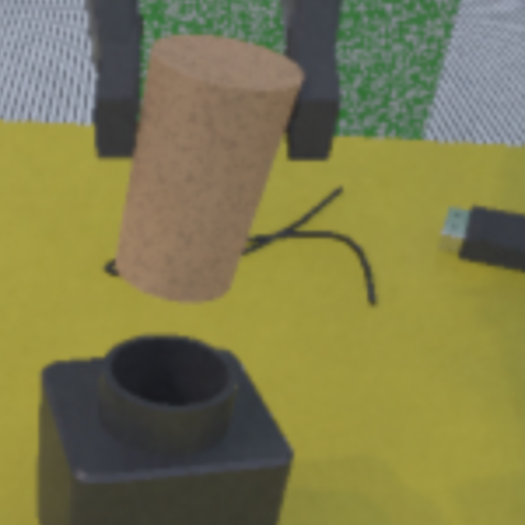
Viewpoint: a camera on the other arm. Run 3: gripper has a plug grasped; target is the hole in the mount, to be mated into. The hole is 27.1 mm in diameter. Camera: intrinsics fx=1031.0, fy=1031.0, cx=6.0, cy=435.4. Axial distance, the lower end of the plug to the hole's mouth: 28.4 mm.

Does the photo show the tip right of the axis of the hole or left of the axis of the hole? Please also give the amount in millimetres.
2 mm left

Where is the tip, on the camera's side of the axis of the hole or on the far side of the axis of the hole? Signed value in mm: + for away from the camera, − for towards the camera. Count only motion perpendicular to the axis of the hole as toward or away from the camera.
-5

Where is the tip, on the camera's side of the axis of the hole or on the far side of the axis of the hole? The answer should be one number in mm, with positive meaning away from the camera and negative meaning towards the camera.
-5

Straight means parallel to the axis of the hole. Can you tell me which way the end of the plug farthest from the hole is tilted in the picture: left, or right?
Right

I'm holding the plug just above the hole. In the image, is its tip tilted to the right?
No

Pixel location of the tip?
(173, 271)

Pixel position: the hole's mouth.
(169, 370)

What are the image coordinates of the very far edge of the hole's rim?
(173, 339)

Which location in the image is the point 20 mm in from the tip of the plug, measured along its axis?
(195, 182)

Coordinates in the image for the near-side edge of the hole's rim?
(165, 404)

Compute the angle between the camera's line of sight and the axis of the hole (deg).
56

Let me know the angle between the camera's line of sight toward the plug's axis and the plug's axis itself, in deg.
62

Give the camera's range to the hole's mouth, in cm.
24.0 cm

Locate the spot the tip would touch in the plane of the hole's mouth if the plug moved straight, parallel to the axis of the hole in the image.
(159, 382)
